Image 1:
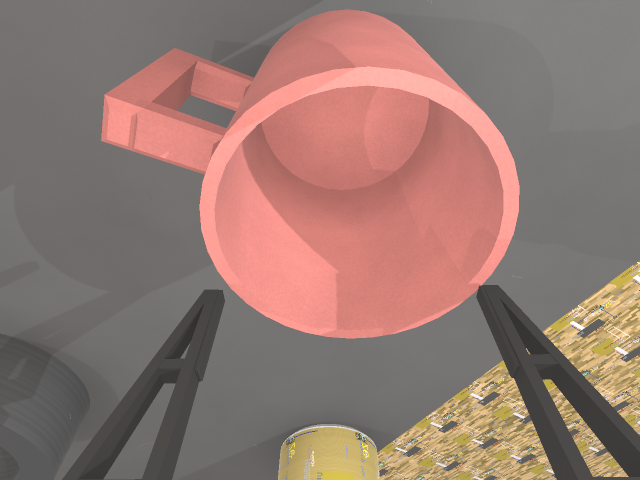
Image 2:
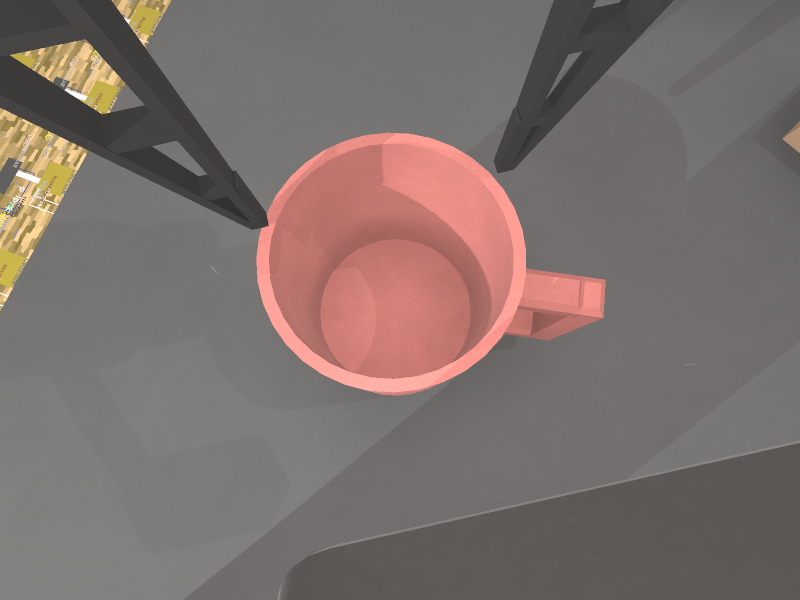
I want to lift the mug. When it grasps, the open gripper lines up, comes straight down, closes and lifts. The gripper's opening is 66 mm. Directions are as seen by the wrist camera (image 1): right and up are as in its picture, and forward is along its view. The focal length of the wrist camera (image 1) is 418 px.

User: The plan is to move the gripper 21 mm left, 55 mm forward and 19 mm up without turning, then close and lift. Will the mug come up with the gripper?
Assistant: No.

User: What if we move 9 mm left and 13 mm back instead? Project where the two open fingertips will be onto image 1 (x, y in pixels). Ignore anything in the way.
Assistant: (172, 302) and (460, 298)

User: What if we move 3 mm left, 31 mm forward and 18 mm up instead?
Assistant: (237, 228) and (433, 224)

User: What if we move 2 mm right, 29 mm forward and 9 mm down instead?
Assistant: (250, 311) and (450, 308)

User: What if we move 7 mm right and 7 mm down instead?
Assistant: (252, 320) and (505, 317)

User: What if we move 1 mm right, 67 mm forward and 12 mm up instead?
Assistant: (261, 246) and (418, 243)

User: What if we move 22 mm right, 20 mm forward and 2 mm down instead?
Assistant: (310, 292) and (525, 288)
